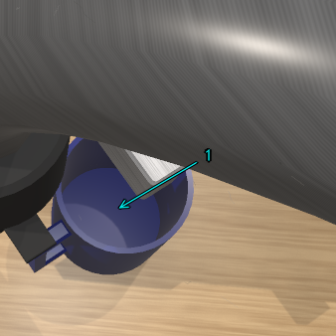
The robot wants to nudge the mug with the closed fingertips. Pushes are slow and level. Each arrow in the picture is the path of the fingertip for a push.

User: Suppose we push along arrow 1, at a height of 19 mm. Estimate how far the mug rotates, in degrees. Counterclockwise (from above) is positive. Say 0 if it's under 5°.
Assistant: 0
